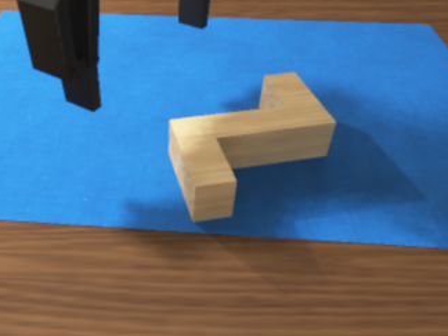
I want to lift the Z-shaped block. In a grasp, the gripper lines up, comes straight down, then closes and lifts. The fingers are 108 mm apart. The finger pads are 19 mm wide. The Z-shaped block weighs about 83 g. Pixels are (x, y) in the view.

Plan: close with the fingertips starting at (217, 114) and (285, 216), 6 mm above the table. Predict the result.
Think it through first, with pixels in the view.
Way in: clear.
The fingers overlap it by 23 mm from their tips.
Width at the pads: 24 mm
Once gripped, the pads press on it head-on.
Weight: about 83 g
Center of mass: (249, 138), 6 mm horizontally from the middle of where it's gripped
The pads can hold that.
Answer: It's held firmly, and lifts cleanly.
